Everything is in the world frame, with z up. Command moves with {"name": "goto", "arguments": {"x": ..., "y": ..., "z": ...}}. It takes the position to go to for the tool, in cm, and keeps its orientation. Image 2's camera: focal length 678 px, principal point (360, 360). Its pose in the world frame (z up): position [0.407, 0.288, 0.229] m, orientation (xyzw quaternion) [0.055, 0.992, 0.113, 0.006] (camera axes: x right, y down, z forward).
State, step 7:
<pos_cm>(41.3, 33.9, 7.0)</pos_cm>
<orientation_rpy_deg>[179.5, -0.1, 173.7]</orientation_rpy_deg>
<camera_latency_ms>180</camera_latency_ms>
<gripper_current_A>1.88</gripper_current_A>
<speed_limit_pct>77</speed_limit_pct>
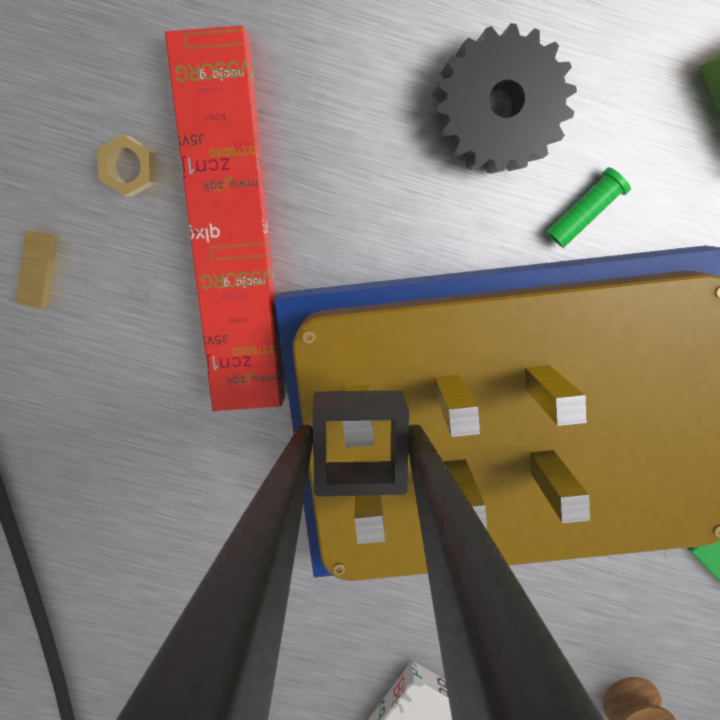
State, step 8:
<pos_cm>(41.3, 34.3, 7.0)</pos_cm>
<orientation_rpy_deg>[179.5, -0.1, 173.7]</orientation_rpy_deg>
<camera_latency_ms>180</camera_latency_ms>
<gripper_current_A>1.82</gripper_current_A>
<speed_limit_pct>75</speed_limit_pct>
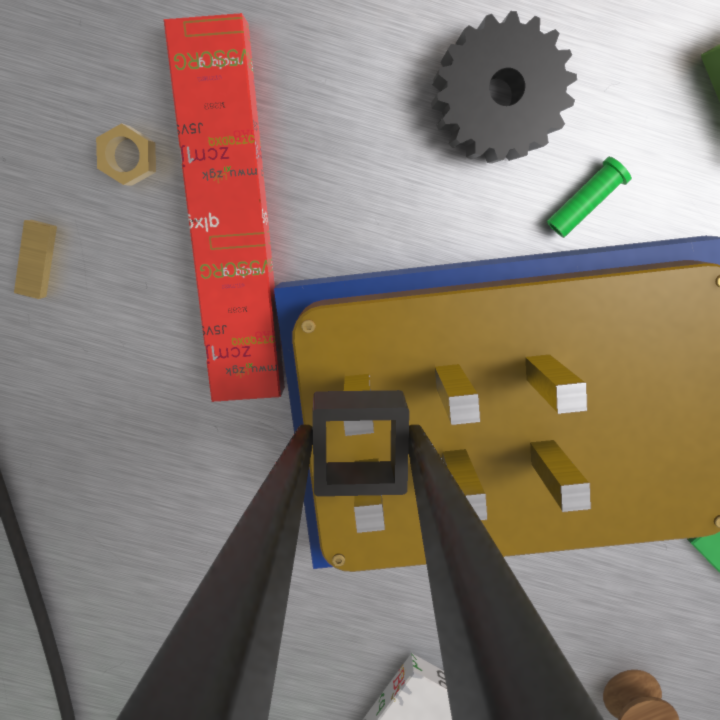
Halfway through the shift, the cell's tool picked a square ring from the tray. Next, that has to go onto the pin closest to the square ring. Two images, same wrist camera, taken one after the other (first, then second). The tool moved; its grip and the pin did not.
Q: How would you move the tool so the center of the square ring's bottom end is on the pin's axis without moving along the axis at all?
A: {"name": "goto", "arguments": {"x": 41.3, "y": 34.1, "z": 7.0}}
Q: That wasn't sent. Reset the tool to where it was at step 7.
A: {"name": "goto", "arguments": {"x": 41.3, "y": 33.9, "z": 7.0}}
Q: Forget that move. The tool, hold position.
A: {"name": "goto", "arguments": {"x": 41.3, "y": 34.3, "z": 7.0}}
